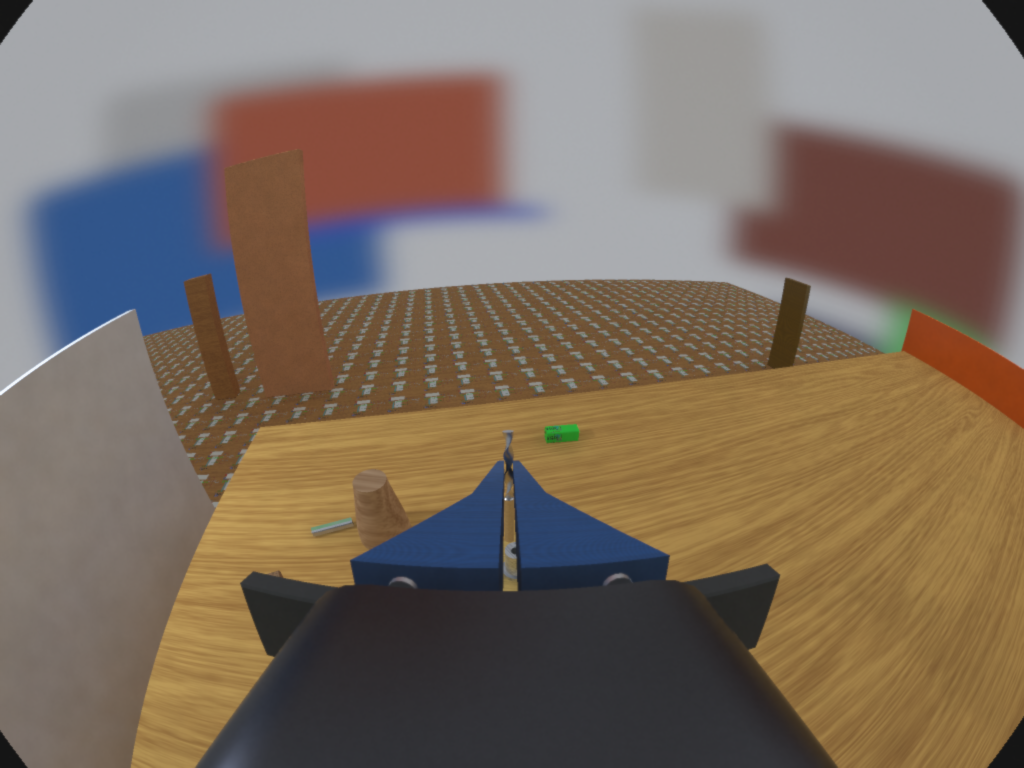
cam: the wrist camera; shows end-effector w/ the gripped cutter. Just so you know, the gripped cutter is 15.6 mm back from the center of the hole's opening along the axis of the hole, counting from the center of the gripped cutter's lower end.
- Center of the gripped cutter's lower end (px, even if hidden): (509, 539)
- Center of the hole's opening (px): (515, 550)
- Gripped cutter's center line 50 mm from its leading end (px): (508, 457)
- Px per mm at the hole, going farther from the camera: 1.4
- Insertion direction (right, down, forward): [0.01, 0.89, 0.46]
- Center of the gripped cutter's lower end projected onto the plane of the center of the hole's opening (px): (509, 558)
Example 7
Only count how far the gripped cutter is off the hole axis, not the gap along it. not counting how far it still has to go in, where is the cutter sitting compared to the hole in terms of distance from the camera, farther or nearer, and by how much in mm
nearer, 5.5 mm
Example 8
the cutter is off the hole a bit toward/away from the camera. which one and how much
toward, 5.5 mm
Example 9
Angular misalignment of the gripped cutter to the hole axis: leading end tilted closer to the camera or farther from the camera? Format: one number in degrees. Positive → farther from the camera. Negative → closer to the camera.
-5
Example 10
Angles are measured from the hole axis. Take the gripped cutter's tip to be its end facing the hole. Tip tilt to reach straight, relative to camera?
5° away from the camera.
